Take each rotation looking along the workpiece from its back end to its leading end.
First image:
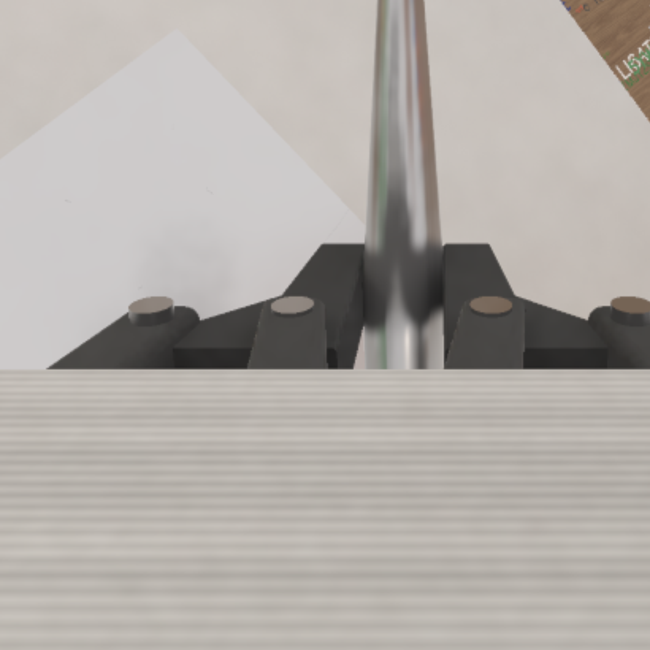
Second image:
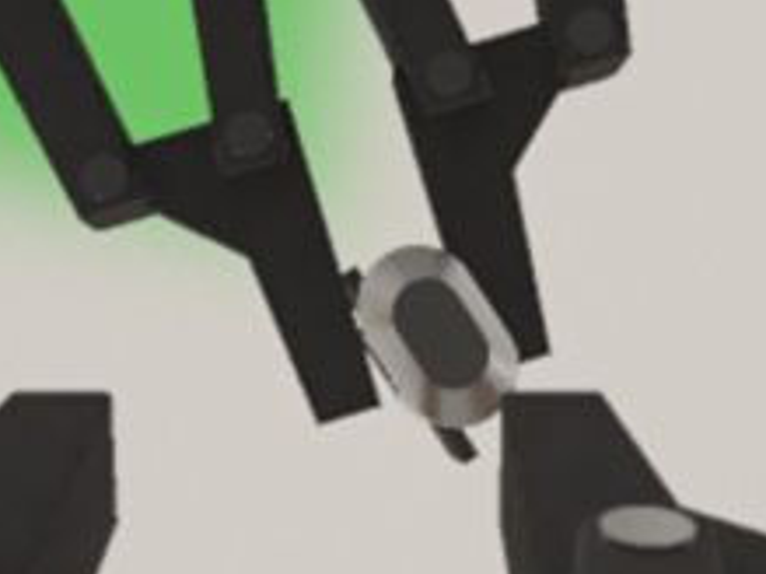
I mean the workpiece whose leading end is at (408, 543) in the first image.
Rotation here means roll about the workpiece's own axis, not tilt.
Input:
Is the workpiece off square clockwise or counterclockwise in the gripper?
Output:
clockwise

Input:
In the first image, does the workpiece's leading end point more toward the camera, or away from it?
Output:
away
